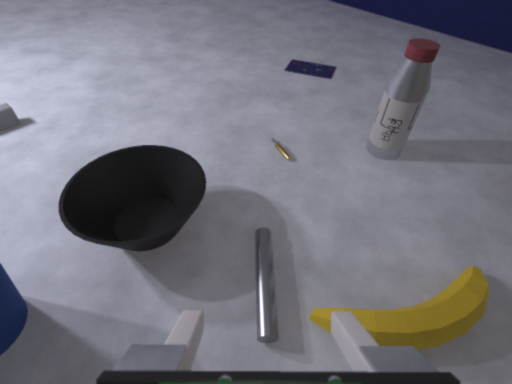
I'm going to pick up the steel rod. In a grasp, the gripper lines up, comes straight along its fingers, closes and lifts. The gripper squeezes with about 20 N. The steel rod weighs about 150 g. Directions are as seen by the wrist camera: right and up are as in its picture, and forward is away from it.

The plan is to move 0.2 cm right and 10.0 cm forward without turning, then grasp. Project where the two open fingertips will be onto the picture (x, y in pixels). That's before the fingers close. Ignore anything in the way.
(225, 272) and (304, 273)

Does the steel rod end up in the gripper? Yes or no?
Yes

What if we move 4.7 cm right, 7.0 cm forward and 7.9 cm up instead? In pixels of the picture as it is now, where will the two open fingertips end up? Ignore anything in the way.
(282, 177) and (370, 178)

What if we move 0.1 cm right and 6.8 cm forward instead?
(221, 284) and (311, 285)

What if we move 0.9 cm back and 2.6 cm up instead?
(200, 277) and (335, 278)

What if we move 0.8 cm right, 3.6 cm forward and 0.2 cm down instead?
(225, 302) and (330, 303)

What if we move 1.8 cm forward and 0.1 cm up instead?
(209, 307) and (323, 308)

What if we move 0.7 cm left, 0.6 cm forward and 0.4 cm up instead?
(192, 309) and (314, 310)
